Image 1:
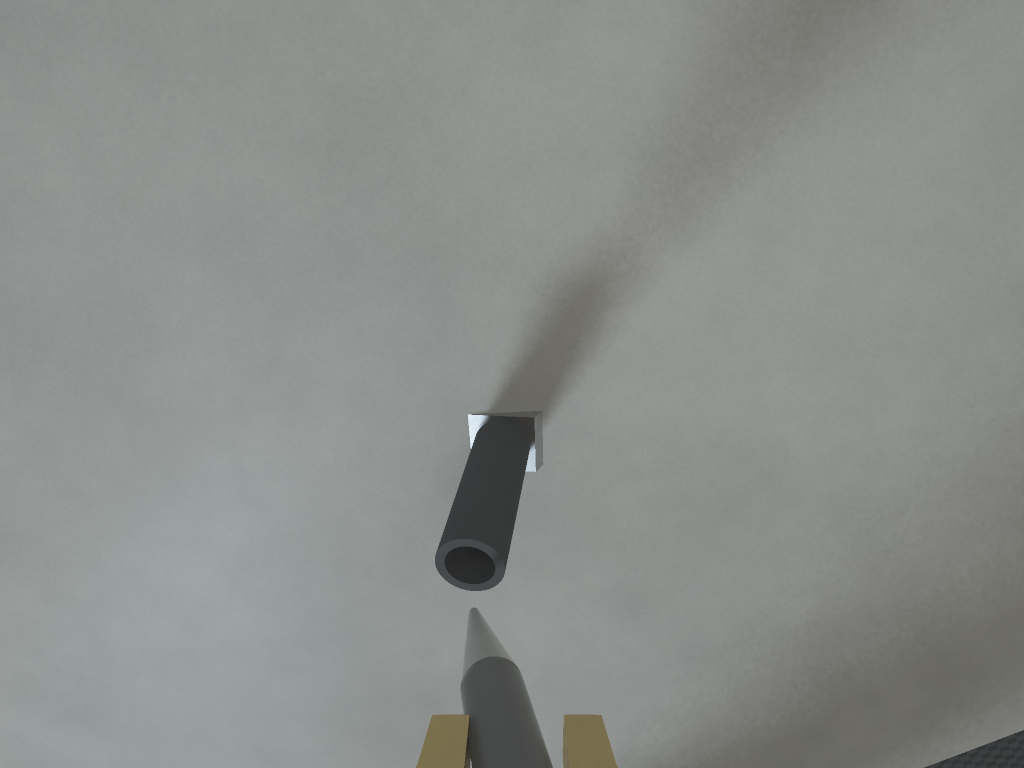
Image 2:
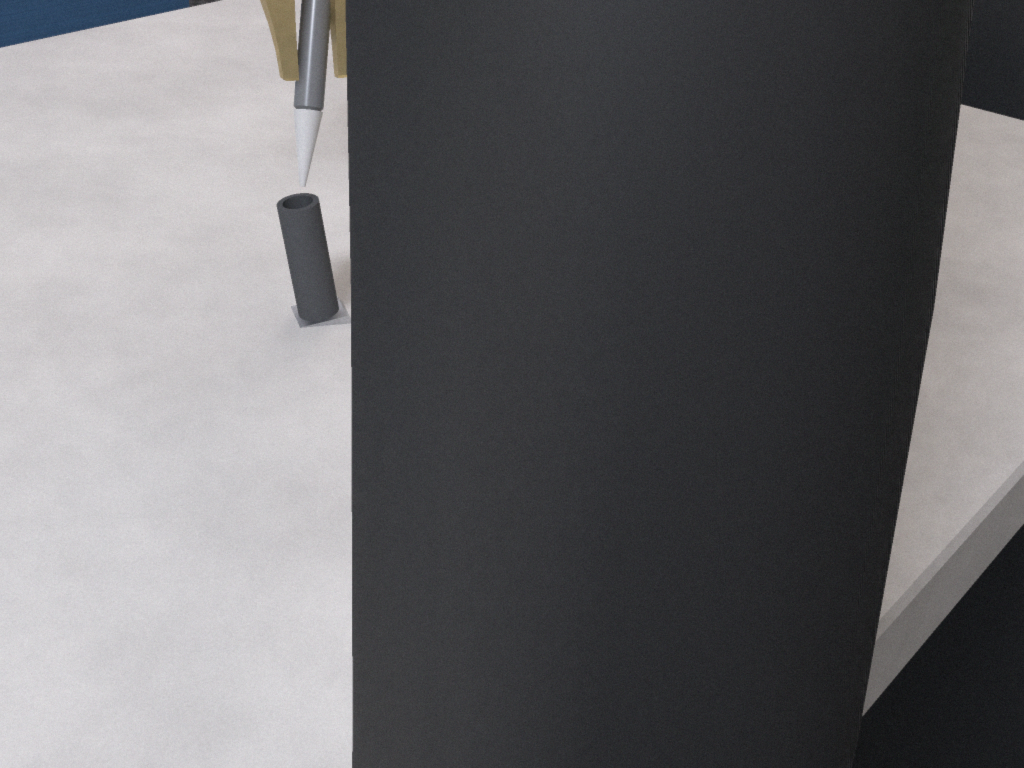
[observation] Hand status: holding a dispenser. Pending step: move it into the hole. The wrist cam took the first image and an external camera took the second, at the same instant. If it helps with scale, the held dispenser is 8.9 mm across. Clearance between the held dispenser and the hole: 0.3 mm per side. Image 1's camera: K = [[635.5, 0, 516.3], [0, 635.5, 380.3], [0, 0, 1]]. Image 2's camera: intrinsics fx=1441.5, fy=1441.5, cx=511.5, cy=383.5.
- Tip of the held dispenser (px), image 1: (473, 612)
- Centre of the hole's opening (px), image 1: (469, 565)
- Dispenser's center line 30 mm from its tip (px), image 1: (500, 719)
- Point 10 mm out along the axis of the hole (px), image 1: (457, 609)
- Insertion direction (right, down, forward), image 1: [0.14, -0.49, 0.86]
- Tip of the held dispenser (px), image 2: (302, 186)
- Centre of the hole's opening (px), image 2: (297, 202)
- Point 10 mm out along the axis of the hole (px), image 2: (291, 172)
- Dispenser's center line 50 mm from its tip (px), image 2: (315, 17)
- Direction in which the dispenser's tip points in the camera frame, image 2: [-0.09, 0.99, 0.08]
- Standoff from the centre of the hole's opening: 6.6 mm
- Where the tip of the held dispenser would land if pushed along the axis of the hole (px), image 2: (306, 206)
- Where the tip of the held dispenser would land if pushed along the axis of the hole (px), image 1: (480, 583)

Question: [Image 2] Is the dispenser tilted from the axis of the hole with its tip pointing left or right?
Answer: Left

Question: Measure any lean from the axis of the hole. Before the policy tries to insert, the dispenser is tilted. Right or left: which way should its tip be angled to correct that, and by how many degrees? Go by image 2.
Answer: Right, 15 degrees

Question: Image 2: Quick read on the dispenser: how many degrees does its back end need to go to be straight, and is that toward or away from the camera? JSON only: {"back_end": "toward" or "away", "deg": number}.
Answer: {"back_end": "toward", "deg": 26}

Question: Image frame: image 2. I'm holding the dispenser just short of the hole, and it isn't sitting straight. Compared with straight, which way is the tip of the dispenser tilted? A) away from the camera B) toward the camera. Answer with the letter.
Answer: B

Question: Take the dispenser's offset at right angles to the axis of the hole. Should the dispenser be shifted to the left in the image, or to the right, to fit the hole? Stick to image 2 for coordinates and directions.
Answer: It should be shifted to the left.

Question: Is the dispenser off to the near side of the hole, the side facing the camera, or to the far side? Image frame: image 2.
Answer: near

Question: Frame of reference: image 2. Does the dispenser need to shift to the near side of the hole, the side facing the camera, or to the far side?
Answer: far

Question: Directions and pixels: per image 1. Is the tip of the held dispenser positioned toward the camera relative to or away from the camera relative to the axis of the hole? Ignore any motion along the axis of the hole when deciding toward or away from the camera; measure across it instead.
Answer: Away

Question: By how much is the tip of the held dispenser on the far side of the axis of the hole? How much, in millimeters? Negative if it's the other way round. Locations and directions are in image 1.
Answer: 3.9
